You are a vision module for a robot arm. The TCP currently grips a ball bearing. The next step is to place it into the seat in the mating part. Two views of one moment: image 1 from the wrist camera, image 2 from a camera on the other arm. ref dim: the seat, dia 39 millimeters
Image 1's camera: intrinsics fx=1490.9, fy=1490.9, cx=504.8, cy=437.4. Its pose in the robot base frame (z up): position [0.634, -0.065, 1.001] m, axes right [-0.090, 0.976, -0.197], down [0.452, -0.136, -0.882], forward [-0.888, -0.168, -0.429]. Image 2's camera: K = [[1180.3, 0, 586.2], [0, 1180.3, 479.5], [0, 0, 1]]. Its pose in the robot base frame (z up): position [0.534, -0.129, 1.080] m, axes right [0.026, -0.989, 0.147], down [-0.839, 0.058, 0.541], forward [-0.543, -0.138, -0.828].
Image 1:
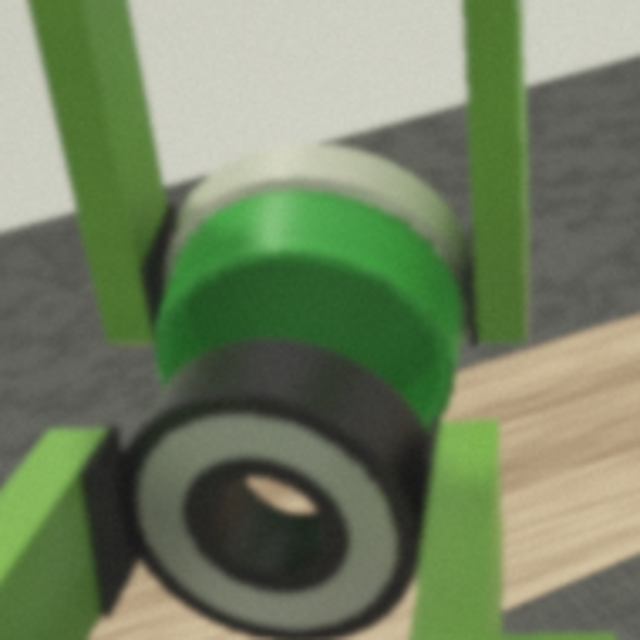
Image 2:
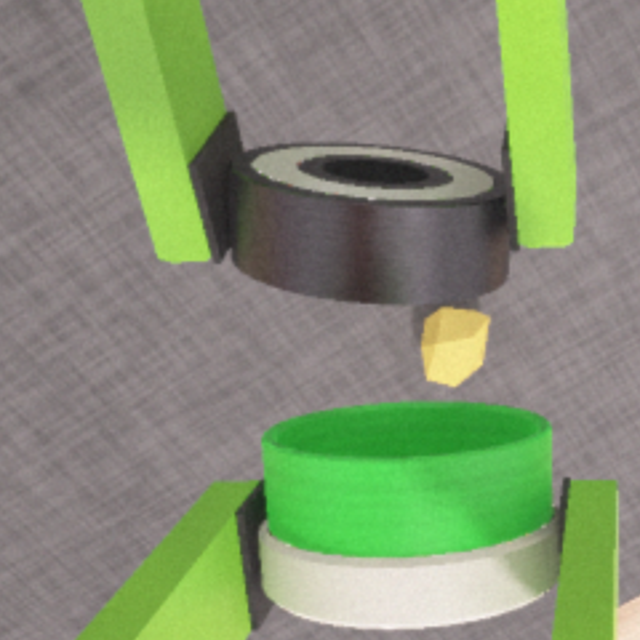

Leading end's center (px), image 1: (295, 467)
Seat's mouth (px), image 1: (305, 370)
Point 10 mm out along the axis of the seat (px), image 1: (296, 419)
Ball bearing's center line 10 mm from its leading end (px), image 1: (272, 514)
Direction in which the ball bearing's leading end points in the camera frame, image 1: [0.17, -0.56, 0.81]
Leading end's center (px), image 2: (372, 262)
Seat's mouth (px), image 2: (408, 426)
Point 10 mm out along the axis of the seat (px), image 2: (405, 361)
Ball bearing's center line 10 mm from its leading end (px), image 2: (375, 191)
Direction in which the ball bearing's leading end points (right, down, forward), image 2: [-0.11, 0.90, 0.43]
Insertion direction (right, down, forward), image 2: [0.01, 0.97, 0.25]
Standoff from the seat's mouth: 25.1 mm
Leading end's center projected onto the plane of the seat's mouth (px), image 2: (382, 435)
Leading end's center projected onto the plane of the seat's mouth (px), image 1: (318, 337)
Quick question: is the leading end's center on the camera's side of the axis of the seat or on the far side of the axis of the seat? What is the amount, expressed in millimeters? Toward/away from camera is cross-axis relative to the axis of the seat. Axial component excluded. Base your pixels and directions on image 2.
Camera's side, 5.6 mm
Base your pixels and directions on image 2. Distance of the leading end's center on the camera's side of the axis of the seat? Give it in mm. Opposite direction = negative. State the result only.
5.6
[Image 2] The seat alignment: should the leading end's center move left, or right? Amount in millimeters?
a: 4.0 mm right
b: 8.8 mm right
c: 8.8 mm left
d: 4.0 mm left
a
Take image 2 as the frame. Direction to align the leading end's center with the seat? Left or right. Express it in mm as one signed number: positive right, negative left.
4.0
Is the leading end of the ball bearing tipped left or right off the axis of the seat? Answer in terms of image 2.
Left
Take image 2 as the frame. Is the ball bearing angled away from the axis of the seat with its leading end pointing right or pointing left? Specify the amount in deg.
Left, 5 degrees
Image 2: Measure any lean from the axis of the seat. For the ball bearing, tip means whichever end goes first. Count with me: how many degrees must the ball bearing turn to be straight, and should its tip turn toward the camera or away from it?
12 degrees, toward the camera.
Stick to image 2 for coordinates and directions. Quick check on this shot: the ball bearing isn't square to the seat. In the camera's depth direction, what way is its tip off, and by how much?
Away from the camera, 12°
